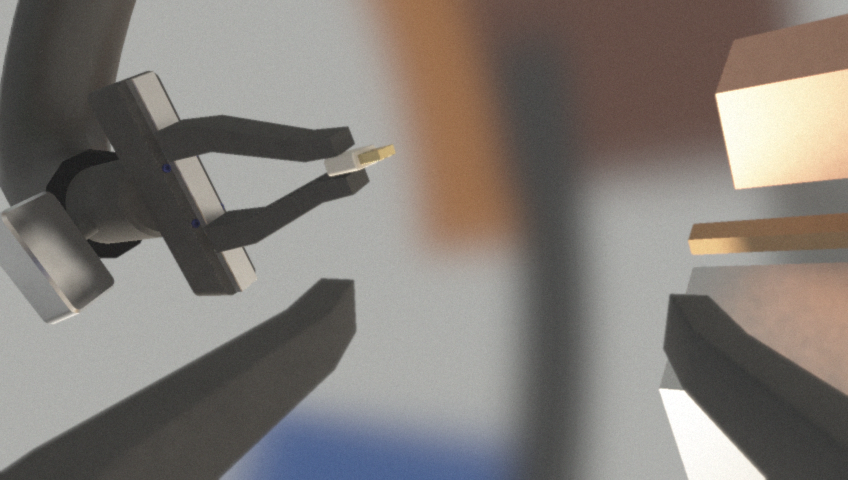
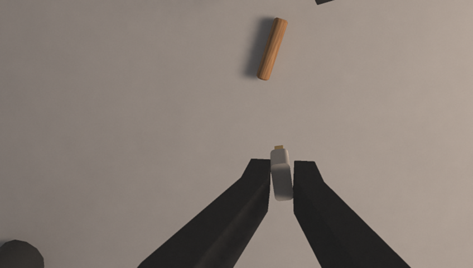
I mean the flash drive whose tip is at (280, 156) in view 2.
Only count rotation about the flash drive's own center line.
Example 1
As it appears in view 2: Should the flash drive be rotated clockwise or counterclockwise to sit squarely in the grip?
Clockwise
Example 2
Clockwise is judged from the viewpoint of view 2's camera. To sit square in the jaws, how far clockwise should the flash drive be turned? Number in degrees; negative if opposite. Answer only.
+9
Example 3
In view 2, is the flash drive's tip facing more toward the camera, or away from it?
Away
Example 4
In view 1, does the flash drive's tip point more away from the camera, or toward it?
Toward
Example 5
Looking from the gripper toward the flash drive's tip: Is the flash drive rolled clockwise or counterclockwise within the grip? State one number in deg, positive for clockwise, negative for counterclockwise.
-9
